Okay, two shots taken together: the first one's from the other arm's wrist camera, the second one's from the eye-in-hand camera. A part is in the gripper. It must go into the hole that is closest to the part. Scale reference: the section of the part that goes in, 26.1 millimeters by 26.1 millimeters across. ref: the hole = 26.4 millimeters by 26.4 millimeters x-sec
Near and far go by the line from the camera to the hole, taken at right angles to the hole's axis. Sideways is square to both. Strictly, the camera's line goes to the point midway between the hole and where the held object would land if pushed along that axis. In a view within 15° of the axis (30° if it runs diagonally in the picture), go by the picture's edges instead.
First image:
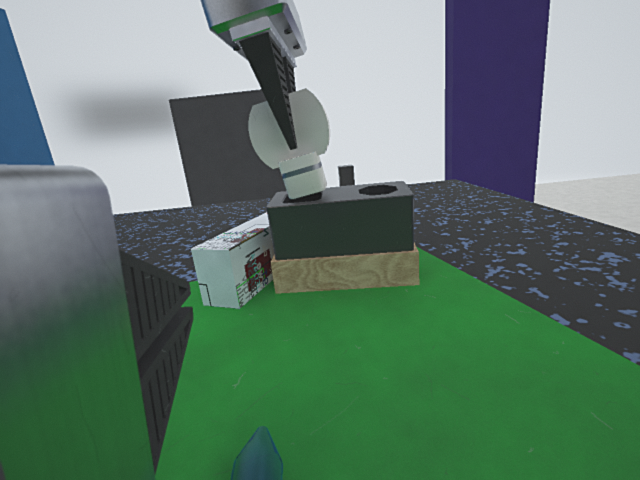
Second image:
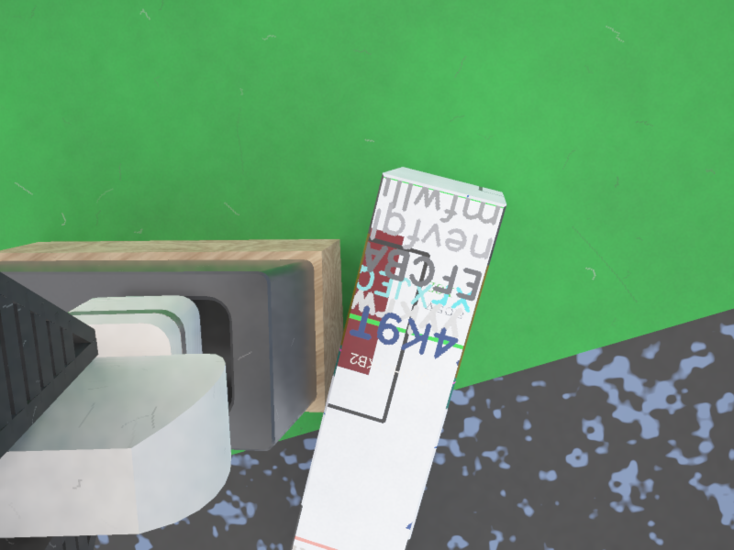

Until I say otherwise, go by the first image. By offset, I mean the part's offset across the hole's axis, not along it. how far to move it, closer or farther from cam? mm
farther, 3 mm
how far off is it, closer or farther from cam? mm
closer, 3 mm
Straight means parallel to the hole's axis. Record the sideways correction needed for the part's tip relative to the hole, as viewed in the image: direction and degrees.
Left, 10°
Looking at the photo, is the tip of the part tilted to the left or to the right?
To the right.
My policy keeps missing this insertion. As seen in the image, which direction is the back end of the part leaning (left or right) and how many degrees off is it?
Left, 10 degrees
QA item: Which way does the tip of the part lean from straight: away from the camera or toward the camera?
The tip leans 7° toward the camera.
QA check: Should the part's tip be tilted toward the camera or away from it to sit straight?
The tip should be tilted 7° away from the camera.
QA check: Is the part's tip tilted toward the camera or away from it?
The tip is tilted 7° toward the camera.
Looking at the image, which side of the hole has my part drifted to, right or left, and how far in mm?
Right, 5 mm
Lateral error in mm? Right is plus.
5 mm
